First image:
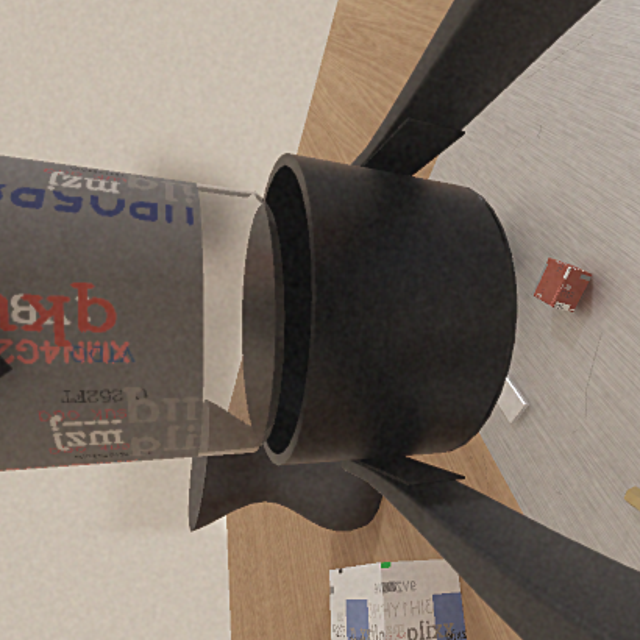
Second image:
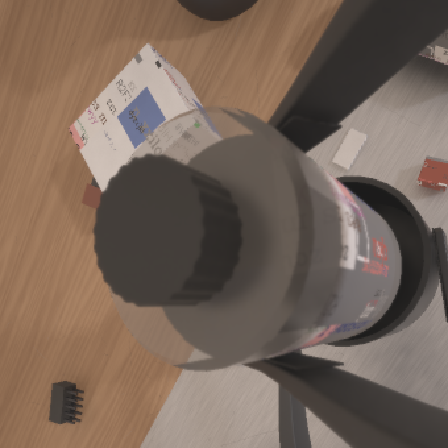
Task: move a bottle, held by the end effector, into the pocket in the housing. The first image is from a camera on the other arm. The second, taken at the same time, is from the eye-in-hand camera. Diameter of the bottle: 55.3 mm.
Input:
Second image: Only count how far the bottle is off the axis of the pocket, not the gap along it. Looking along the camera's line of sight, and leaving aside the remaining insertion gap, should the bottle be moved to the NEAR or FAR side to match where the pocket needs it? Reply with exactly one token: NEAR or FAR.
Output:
NEAR

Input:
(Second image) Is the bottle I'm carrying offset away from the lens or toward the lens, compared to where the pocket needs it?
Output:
It's offset away from the lens.

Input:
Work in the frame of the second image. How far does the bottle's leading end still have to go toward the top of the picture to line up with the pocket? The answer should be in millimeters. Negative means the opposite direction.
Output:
4.2
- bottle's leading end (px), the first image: (258, 325)
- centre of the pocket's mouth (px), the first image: (273, 314)
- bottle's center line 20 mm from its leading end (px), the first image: (159, 322)
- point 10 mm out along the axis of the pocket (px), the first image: (228, 312)
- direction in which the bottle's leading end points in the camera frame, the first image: [0.92, -0.01, 0.40]
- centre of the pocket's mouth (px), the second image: (339, 262)
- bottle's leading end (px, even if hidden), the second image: (330, 270)
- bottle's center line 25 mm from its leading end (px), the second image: (306, 265)
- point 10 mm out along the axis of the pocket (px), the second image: (331, 259)
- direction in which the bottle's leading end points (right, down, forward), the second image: [0.49, -0.03, 0.87]
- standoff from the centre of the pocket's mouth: 4.0 mm
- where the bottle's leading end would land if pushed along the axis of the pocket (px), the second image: (333, 271)
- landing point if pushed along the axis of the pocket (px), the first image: (276, 326)
